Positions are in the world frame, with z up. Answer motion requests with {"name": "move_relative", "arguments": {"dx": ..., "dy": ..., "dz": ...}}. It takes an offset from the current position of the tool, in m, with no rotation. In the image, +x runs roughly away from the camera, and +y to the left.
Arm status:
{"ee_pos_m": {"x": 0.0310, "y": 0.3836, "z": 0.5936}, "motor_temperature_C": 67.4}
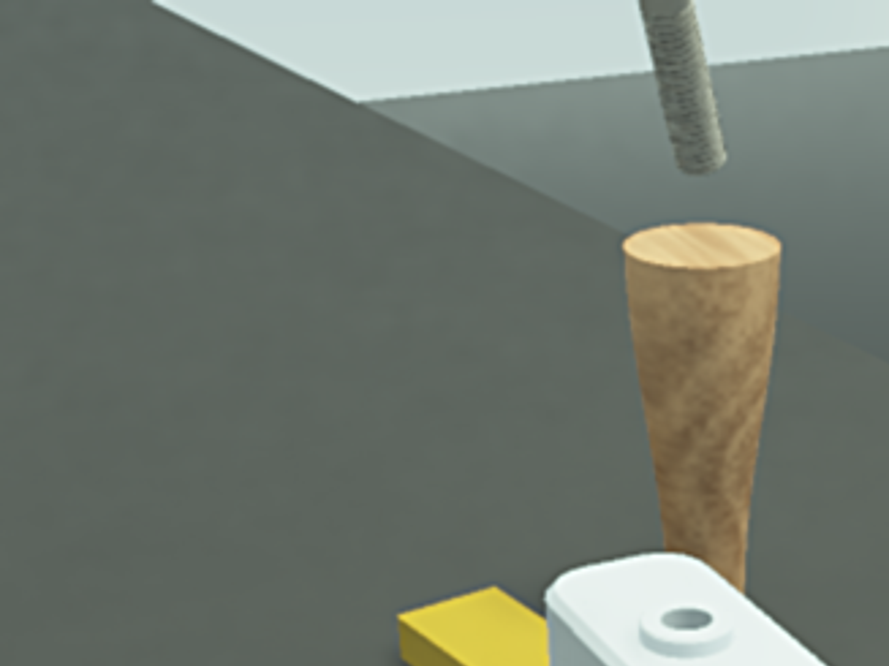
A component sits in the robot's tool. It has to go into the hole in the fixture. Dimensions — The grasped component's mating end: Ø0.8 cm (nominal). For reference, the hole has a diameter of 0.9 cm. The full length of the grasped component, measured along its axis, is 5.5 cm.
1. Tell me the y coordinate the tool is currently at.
0.3836

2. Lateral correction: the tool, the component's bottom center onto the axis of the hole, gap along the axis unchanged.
{"name": "move_relative", "arguments": {"dx": -0.0031, "dy": 0.0027, "dz": 0.0000}}
